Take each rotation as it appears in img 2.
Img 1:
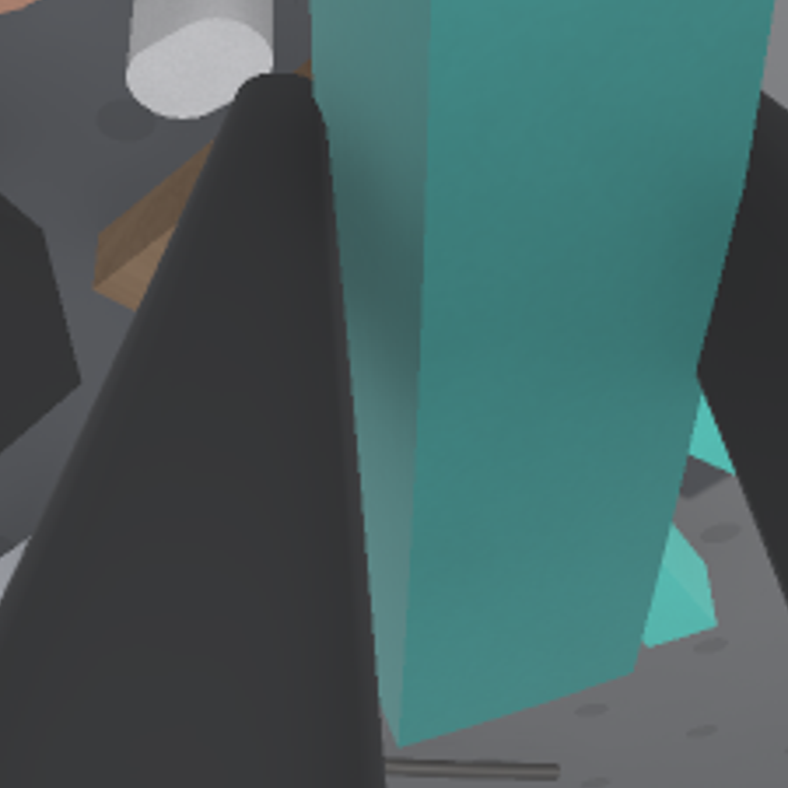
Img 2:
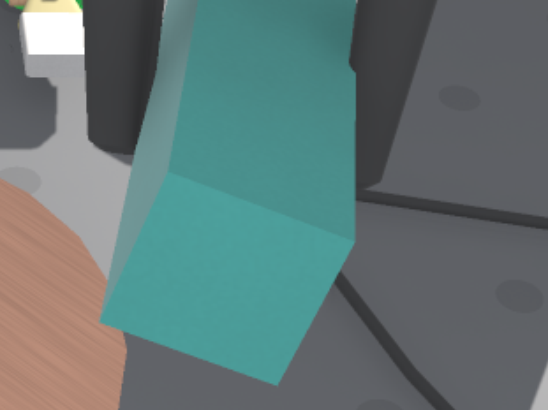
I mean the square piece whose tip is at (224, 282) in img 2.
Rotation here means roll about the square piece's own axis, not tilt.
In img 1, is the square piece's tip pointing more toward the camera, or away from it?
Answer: Away

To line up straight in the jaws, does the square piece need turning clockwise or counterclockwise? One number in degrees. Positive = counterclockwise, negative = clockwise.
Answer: +16
